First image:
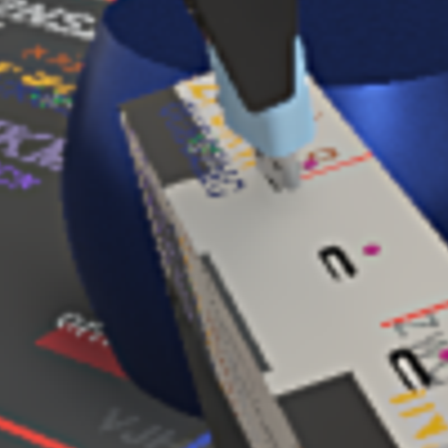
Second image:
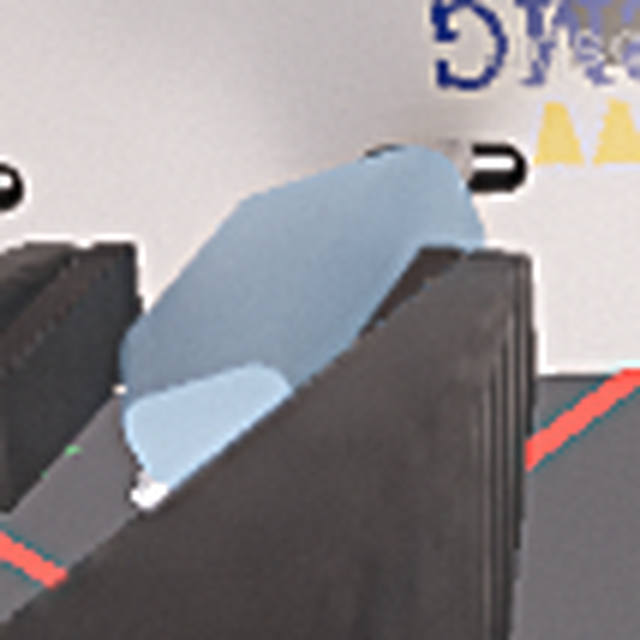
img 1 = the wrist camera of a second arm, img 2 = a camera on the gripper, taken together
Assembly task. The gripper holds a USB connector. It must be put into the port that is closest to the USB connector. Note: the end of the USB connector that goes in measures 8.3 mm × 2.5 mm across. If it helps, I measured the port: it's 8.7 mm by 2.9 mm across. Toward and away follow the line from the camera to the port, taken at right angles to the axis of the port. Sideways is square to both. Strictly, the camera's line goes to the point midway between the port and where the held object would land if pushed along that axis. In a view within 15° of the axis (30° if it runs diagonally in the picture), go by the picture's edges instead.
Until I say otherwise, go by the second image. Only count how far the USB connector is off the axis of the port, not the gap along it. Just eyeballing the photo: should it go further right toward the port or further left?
It should go further right.
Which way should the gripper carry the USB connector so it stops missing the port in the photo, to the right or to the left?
It should carry it to the right.
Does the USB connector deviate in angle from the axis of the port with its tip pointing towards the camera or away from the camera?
towards
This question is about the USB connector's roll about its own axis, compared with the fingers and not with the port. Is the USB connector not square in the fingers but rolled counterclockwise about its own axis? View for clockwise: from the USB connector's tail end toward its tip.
yes
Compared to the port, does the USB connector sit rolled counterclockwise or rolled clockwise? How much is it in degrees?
20 deg counterclockwise
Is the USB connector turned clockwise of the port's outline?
No.
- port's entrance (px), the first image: [278, 176]
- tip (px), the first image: [279, 176]
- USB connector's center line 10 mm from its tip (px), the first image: [266, 111]
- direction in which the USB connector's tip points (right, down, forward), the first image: [0.24, 0.81, 0.54]
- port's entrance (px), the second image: [443, 170]
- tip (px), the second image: [402, 175]
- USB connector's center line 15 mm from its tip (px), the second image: [307, 303]
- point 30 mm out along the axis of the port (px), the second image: [357, 440]
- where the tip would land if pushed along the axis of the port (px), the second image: [404, 167]
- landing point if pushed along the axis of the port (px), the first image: [281, 182]
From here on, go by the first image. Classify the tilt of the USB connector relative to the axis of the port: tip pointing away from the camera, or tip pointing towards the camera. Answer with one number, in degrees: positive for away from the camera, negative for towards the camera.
9
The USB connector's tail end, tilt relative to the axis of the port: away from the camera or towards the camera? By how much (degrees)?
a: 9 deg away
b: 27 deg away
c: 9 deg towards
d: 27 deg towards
c
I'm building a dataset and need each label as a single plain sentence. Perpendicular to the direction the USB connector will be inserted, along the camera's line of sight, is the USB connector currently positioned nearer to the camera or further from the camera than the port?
It is positioned nearer to the camera.
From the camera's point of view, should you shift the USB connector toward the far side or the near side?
The far side
